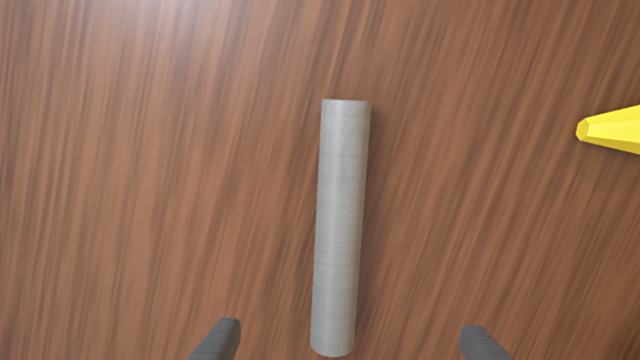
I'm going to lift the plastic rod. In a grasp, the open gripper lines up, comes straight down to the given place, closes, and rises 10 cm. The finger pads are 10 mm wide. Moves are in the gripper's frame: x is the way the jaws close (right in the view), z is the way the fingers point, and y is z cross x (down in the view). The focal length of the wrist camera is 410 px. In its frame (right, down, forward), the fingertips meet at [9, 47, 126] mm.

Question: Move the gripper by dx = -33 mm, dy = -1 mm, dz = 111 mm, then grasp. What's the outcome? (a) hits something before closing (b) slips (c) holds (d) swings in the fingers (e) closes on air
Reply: a

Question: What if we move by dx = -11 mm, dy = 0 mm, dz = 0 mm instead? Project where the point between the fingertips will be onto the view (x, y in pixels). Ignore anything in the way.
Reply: [314, 332]
